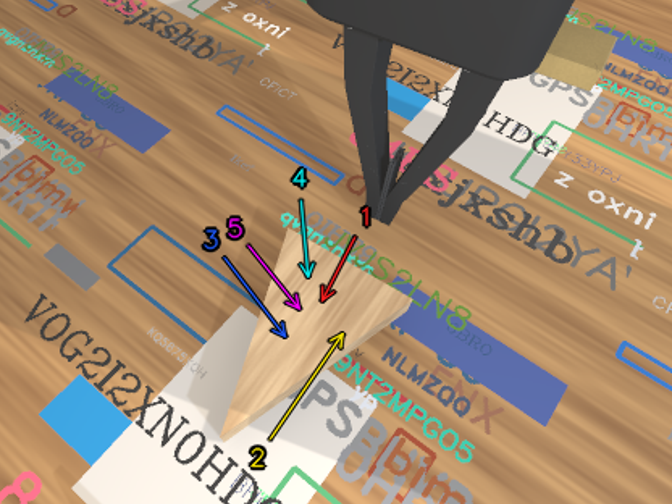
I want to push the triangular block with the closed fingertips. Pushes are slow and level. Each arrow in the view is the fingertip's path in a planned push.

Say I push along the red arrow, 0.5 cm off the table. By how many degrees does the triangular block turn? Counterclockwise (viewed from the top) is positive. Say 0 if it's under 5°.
0
